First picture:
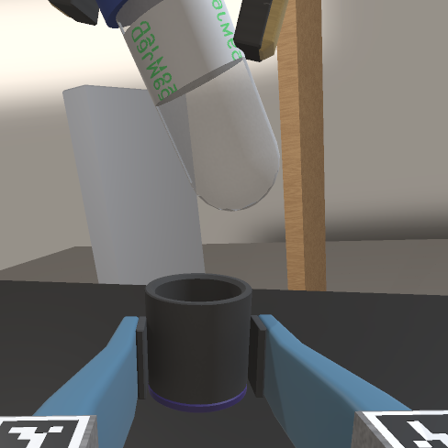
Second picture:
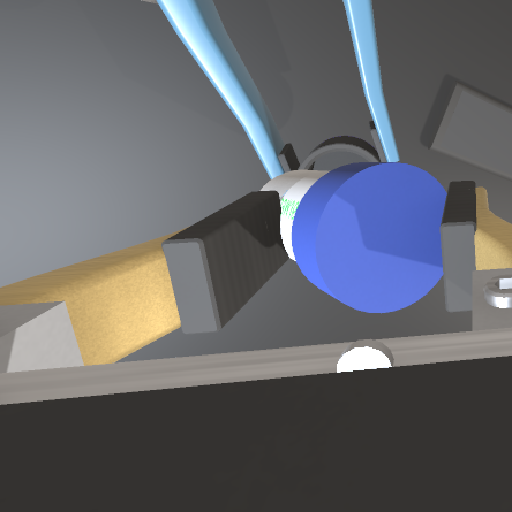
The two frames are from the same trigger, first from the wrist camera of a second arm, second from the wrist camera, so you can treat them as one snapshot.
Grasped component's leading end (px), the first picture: (249, 205)
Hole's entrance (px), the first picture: (198, 286)
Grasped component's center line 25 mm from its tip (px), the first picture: (215, 123)
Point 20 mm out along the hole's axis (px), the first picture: (198, 224)
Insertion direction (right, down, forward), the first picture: [0.01, 0.93, 0.38]
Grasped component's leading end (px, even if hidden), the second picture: (289, 208)
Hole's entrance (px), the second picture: (342, 186)
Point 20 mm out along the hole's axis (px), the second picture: (339, 196)
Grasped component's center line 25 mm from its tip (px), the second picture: (315, 215)
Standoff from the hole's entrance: 26 mm
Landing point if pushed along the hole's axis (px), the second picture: (300, 192)
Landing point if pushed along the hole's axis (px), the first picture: (245, 288)
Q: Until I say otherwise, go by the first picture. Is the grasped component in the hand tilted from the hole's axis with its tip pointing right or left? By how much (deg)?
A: 25 degrees right
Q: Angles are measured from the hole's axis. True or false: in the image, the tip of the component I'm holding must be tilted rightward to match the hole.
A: False
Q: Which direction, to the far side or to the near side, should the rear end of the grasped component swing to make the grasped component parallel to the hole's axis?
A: Far side
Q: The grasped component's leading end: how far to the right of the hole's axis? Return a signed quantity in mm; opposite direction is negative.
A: 15
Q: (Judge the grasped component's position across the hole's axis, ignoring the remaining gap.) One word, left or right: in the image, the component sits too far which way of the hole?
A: right
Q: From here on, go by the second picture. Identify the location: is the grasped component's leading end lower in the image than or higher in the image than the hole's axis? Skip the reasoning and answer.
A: Lower
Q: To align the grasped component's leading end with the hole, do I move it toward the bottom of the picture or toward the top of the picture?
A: Up
